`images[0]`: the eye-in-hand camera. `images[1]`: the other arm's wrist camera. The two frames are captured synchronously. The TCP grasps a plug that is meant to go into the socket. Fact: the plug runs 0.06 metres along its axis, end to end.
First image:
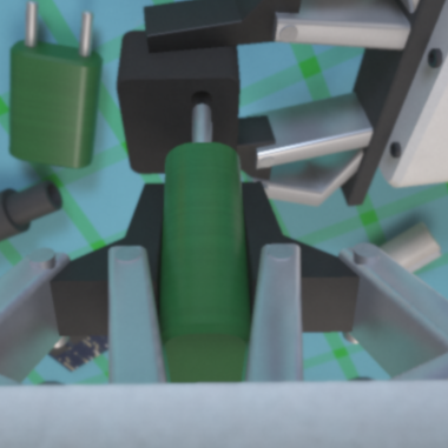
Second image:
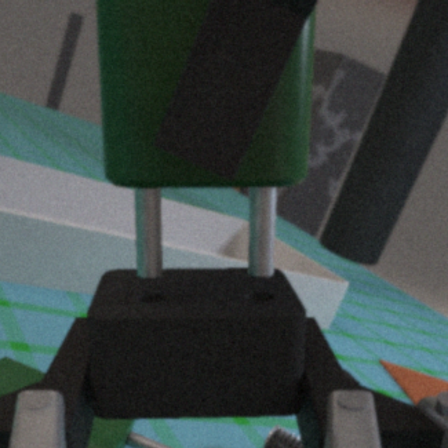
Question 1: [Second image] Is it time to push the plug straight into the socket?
Yes. It's lined up and straight, so push it straight in.
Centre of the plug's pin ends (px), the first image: [202, 136]
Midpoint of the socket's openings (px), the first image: [202, 126]
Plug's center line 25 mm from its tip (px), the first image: [203, 216]
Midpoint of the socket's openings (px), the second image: [205, 297]
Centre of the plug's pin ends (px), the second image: [205, 276]
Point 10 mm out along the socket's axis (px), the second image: [205, 240]
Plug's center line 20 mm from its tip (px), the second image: [205, 156]
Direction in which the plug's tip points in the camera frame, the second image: [0.00, 0.94, 0.34]
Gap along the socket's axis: 3.7 mm
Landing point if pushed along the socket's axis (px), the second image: [205, 297]
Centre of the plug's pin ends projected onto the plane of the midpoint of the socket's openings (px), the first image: [202, 126]
